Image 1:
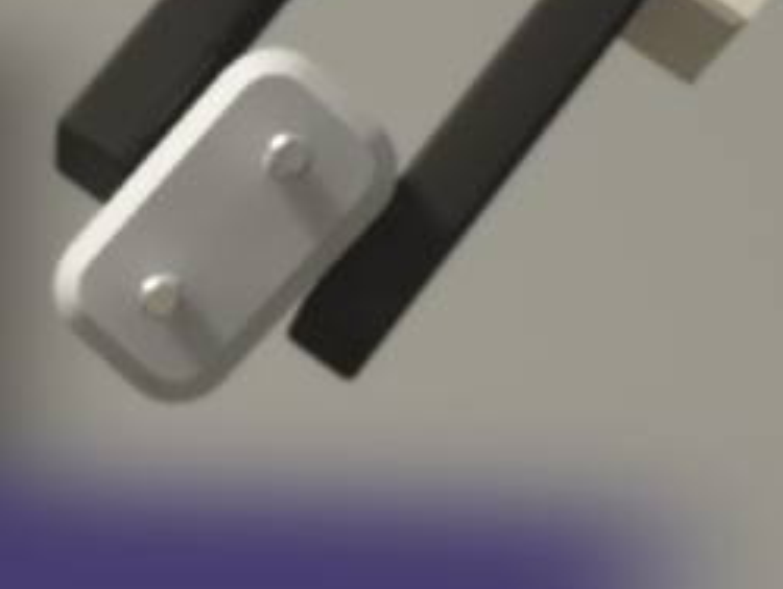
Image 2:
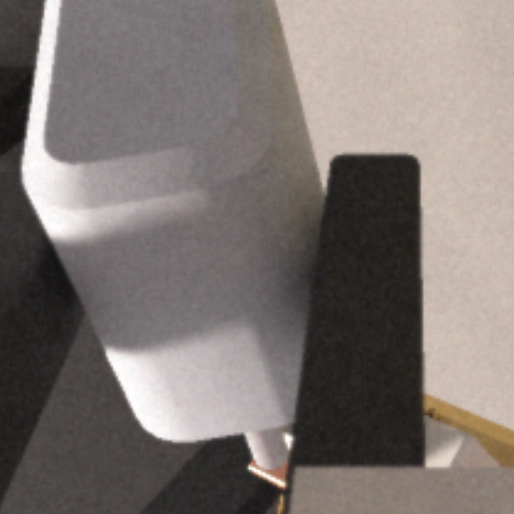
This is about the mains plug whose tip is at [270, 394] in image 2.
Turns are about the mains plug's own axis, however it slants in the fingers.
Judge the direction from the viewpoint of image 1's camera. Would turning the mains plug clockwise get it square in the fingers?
No
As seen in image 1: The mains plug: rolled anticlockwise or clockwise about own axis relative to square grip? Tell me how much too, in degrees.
6° clockwise
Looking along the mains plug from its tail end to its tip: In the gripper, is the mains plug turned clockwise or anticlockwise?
Anticlockwise
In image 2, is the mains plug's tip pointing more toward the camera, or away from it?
Away
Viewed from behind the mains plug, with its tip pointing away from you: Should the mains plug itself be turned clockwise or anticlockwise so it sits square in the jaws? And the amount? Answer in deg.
6° clockwise
